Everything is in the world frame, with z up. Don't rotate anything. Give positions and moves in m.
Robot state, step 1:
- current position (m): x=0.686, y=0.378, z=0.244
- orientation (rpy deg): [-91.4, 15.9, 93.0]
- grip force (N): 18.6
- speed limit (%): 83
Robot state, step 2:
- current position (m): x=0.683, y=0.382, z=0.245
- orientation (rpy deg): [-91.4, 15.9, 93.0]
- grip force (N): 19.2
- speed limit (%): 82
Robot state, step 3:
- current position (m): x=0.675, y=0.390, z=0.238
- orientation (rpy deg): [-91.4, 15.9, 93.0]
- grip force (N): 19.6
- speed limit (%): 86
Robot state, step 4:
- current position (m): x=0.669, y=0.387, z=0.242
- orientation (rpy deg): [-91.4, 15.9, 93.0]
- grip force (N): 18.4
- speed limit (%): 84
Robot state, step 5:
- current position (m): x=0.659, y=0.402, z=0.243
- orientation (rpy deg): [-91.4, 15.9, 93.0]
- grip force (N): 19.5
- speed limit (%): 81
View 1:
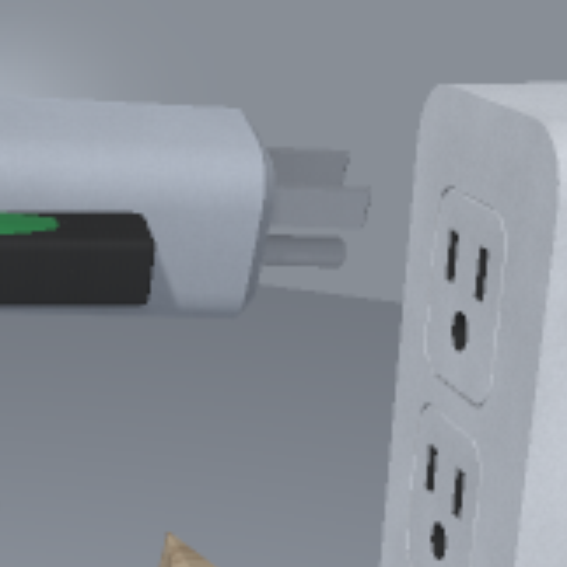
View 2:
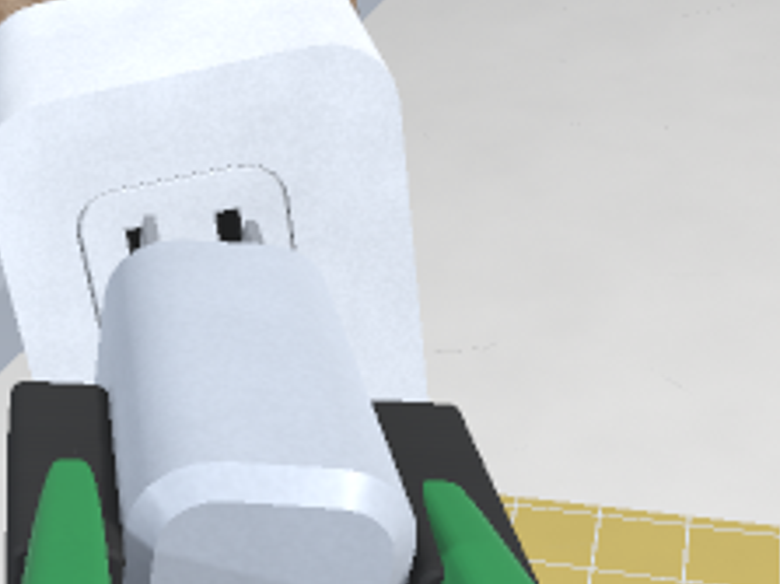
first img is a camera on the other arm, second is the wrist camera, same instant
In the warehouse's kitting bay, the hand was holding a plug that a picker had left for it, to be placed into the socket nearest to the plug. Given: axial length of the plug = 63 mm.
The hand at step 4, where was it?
x=0.669, y=0.387, z=0.242
